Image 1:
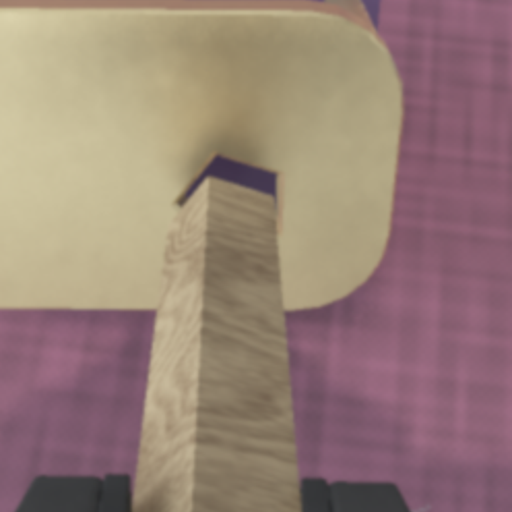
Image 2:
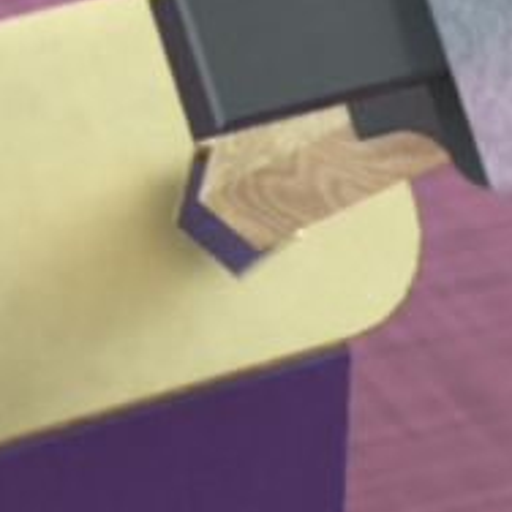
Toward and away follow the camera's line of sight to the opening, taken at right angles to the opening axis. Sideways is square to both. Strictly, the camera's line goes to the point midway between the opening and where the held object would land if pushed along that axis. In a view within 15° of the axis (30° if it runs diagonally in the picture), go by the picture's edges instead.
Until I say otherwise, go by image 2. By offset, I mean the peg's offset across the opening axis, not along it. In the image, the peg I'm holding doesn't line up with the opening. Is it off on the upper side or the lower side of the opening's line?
upper

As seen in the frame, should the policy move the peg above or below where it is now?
Below

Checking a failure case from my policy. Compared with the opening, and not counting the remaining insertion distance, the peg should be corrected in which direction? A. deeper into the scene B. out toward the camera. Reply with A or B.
A
